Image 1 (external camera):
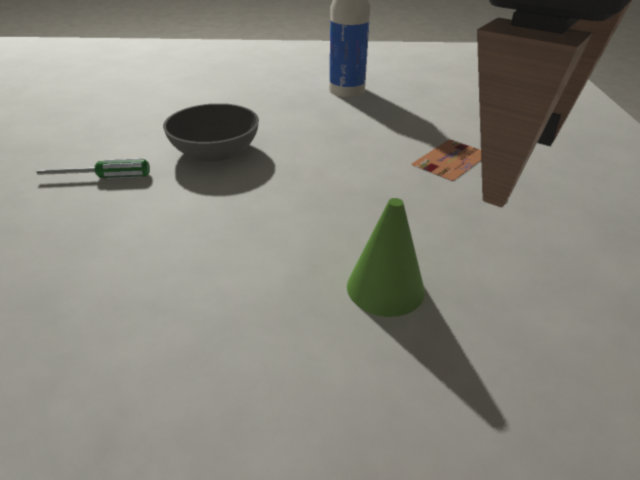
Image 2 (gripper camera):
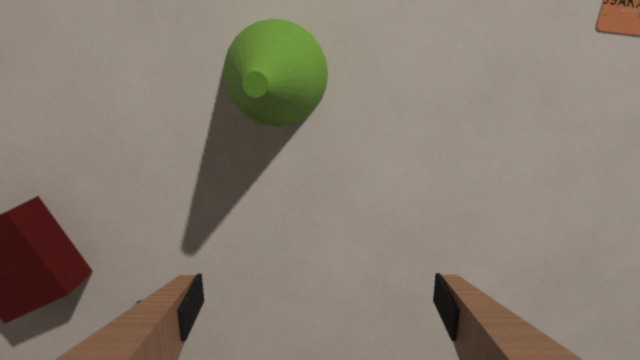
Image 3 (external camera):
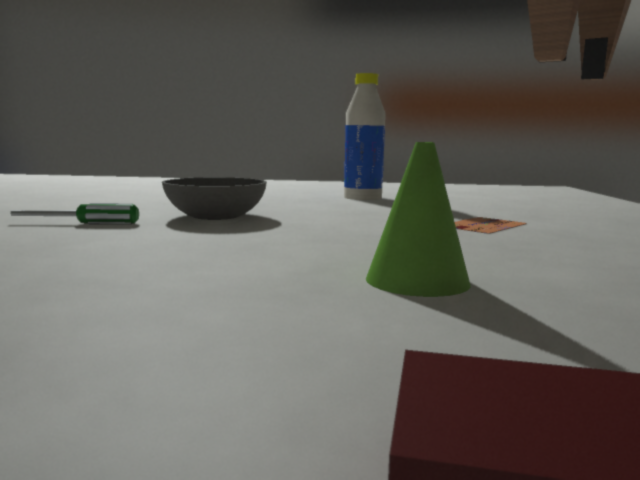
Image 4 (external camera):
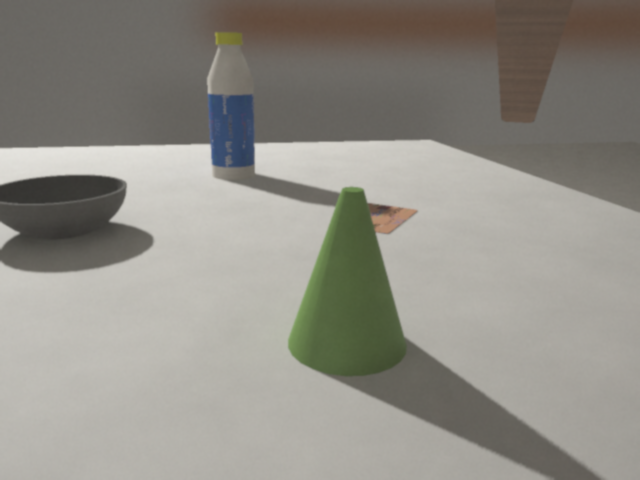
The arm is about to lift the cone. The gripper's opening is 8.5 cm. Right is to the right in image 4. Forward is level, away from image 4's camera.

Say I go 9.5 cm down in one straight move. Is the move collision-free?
Yes.
